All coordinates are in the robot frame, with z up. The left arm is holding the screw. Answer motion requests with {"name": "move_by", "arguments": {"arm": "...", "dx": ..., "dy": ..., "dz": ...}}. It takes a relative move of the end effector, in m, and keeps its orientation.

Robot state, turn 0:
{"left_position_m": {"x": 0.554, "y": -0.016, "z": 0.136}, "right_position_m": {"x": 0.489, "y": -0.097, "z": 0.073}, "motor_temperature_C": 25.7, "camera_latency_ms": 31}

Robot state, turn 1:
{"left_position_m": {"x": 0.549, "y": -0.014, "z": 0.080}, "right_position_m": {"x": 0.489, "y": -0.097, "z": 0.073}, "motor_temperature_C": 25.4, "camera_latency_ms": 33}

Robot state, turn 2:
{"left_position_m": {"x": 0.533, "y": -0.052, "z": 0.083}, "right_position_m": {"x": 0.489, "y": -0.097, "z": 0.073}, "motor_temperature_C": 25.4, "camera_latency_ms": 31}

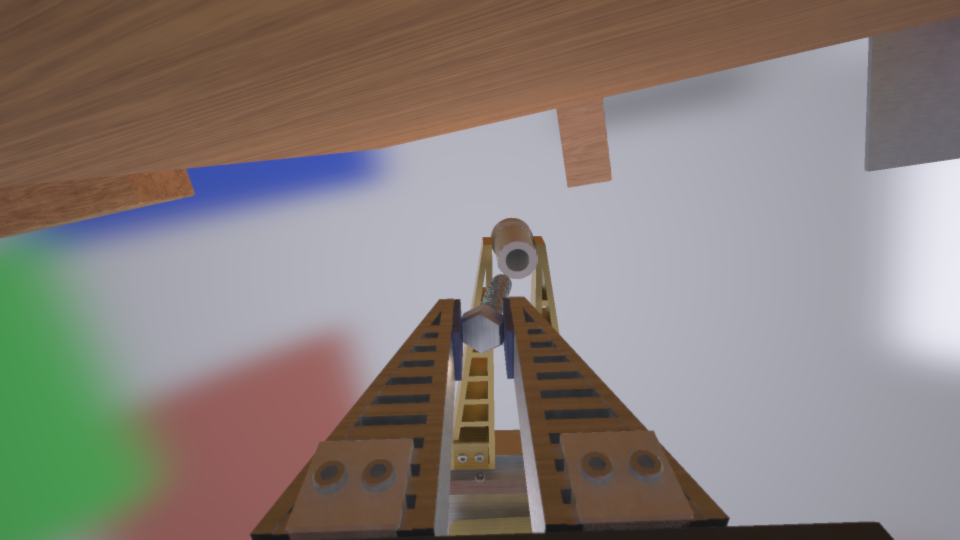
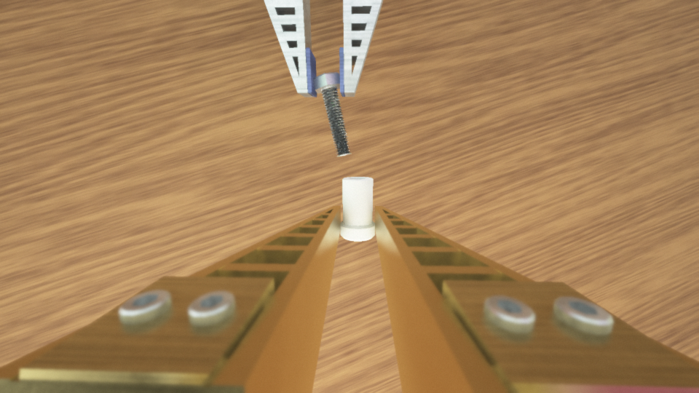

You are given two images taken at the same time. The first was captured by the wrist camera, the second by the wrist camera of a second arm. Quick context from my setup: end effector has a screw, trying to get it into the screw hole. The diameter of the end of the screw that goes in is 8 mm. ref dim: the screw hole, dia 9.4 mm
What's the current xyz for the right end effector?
{"x": 0.489, "y": -0.097, "z": 0.073}

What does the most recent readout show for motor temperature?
25.4 C
